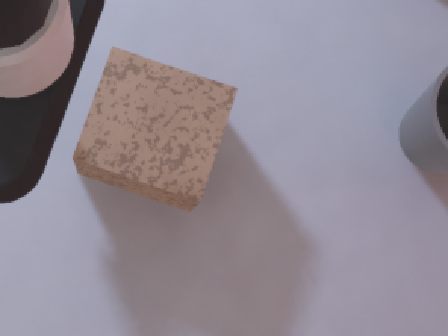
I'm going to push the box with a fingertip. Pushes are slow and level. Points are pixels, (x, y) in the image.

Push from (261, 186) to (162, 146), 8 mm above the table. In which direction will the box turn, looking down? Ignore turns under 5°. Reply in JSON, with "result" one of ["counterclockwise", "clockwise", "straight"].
{"result": "straight"}
